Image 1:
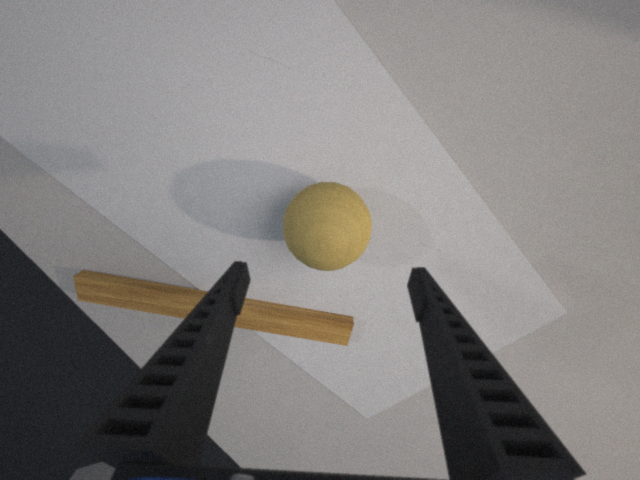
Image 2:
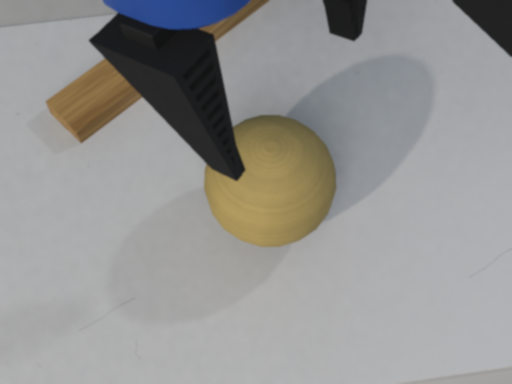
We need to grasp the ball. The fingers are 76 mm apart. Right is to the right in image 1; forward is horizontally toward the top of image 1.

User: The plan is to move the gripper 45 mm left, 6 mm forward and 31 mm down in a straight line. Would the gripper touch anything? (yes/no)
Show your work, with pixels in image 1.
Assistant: Path of the gripper's tip: [328, 273] to [250, 234]
Height above the table: 118 mm to 87 mm
Nothing is in the way.
Answer: no
